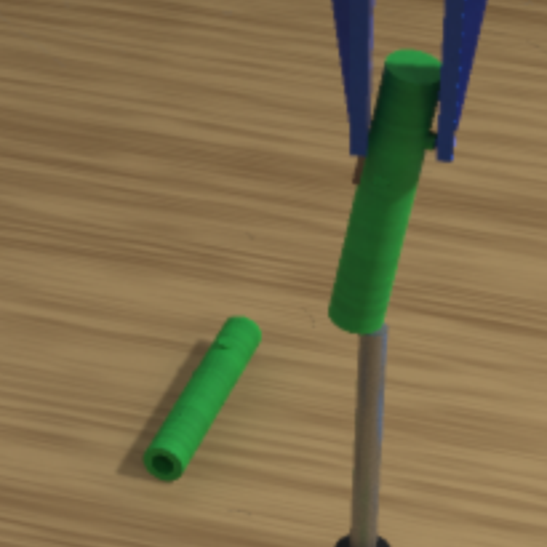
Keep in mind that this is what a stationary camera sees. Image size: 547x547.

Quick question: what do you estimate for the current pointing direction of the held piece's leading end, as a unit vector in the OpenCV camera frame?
[-0.15, 0.74, 0.65]
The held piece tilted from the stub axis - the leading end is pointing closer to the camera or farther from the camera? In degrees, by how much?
farther, 1.1°
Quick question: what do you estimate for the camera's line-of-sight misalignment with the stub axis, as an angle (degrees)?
52.5°
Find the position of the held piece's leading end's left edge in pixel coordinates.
[327, 312]
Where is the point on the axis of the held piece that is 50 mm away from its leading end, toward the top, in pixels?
[403, 114]
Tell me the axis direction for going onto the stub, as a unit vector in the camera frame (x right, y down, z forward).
[0.00, 0.77, 0.64]
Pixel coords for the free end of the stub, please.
[373, 328]
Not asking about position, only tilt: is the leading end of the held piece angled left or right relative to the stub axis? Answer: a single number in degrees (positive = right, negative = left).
-8.6
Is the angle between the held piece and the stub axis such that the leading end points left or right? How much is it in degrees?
left, 8.6°
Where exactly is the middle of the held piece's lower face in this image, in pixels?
[355, 316]
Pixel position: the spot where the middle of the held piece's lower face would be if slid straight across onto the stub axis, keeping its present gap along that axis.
[374, 315]
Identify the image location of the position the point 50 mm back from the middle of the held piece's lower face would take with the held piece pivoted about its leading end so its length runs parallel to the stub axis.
[364, 107]
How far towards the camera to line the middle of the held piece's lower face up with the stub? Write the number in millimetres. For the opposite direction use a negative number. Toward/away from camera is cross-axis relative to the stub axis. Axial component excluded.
-1
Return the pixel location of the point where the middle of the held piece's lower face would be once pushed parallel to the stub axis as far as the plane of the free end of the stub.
[355, 329]
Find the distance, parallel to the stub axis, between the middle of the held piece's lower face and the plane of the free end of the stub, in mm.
3 mm
